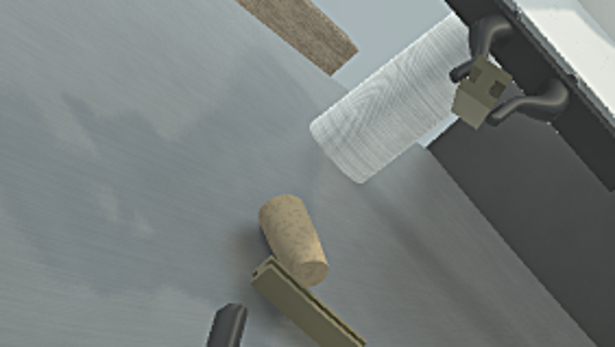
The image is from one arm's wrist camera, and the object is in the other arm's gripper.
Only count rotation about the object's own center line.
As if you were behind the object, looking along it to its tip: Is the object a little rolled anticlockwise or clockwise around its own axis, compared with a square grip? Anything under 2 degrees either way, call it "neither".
Clockwise

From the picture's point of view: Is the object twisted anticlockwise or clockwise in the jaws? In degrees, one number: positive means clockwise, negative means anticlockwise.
-15.5
